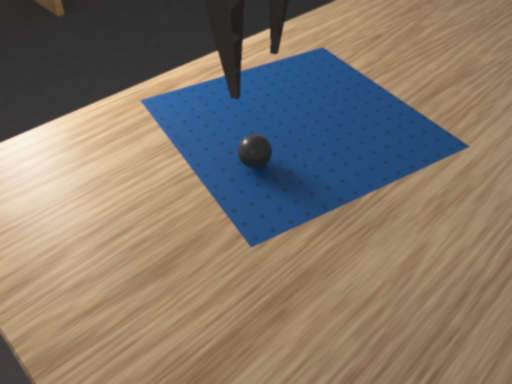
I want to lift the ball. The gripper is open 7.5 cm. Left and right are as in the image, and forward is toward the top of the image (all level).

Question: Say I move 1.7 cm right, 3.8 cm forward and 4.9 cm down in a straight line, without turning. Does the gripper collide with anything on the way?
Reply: No
